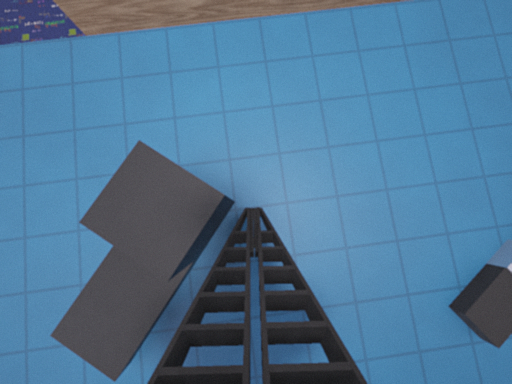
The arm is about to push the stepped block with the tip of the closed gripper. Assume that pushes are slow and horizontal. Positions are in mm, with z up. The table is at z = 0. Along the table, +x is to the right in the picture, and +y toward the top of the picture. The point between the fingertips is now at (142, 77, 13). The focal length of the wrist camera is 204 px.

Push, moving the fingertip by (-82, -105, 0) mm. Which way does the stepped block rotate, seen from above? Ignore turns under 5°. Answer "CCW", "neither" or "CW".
neither

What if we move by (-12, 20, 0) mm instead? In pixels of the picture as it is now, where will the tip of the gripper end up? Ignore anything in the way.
(237, 183)

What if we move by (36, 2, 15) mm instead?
(308, 206)

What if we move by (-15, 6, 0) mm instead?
(232, 202)
